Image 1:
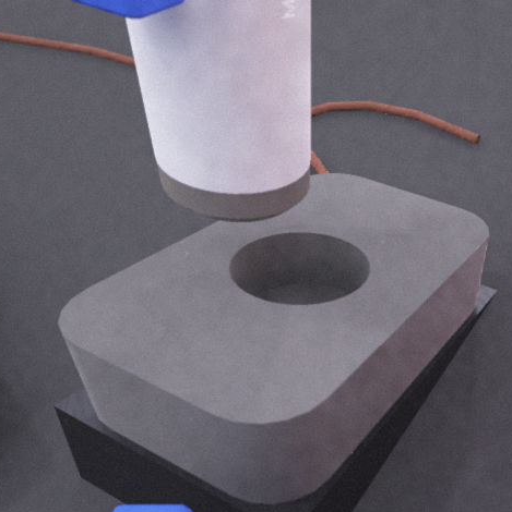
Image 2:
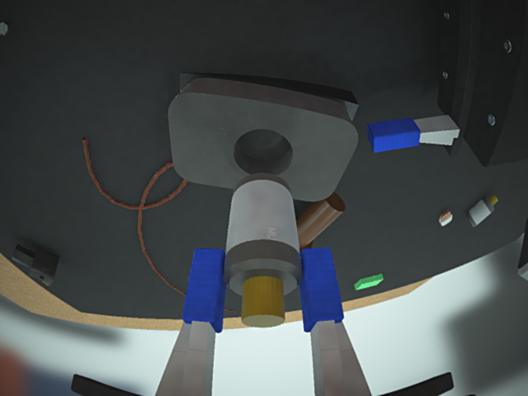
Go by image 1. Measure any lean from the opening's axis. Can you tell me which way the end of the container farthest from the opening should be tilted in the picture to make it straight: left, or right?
Left
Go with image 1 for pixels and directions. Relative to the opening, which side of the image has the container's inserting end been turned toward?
Left
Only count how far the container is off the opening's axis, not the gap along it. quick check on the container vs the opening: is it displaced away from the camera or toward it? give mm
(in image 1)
away from the camera, 5.6 mm
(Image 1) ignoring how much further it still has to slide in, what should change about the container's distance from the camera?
make it closer
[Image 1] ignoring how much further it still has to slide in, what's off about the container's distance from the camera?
it's too far
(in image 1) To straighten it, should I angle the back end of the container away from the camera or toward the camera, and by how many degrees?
Away from the camera, 7 degrees
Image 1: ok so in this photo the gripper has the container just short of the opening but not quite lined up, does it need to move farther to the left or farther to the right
farther to the right
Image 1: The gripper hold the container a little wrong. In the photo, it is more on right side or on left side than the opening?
Left side
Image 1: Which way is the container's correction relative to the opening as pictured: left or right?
Right
